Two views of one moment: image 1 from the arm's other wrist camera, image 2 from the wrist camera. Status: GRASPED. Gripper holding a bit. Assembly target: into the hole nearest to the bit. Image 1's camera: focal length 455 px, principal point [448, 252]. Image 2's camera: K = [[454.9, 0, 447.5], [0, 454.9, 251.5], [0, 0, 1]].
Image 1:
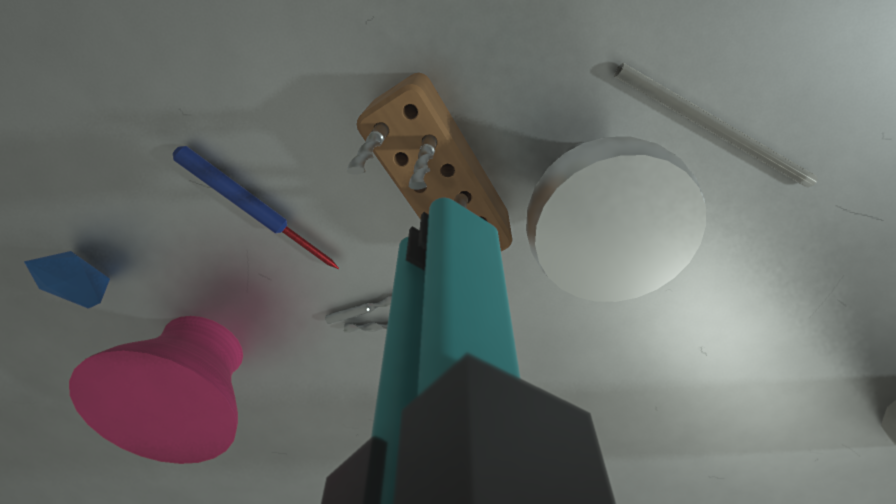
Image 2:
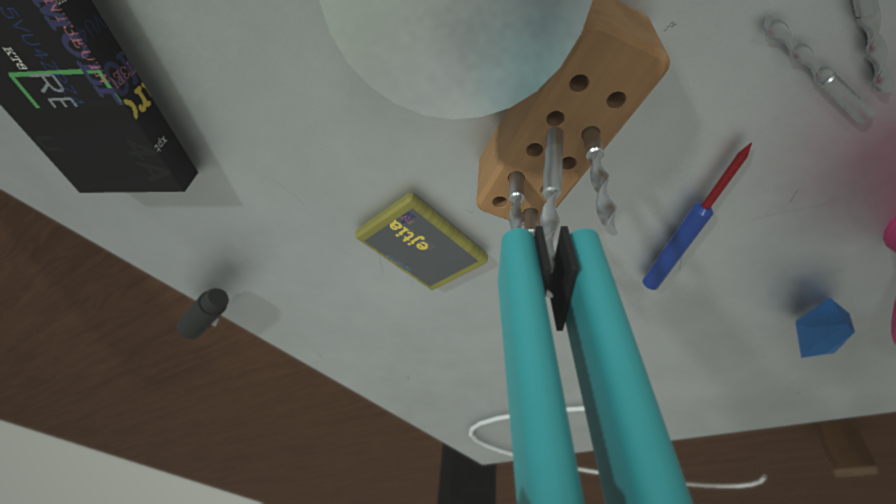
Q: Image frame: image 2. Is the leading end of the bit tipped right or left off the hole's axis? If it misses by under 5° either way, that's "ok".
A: right

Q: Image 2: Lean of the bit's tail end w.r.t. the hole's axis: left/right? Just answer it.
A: left

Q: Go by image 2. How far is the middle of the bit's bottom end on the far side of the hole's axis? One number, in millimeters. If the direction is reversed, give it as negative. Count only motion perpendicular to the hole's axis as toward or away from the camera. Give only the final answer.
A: 1.7

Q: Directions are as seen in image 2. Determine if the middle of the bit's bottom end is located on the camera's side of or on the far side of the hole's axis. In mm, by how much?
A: far side, 1.7 mm

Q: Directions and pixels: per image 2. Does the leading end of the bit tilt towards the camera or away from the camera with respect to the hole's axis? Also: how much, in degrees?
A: towards, 6°

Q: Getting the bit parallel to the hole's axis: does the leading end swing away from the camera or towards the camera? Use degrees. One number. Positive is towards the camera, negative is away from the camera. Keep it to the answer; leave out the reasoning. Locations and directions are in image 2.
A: -6

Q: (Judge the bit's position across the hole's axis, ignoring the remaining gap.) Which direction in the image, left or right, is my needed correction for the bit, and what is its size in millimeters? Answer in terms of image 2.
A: Right, 0.6 mm
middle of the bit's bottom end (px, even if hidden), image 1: [461, 199]
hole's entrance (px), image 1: [464, 197]
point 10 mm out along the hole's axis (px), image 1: [464, 207]
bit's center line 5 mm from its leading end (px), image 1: [460, 203]
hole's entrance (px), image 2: [555, 119]
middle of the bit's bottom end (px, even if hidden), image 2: [555, 132]
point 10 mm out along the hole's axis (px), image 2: [557, 136]
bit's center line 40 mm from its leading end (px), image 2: [549, 229]
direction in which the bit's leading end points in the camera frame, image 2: [0.17, -0.82, 0.55]
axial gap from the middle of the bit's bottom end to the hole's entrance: 5.0 mm
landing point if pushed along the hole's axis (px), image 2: [554, 123]
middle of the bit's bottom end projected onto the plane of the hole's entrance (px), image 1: [461, 195]
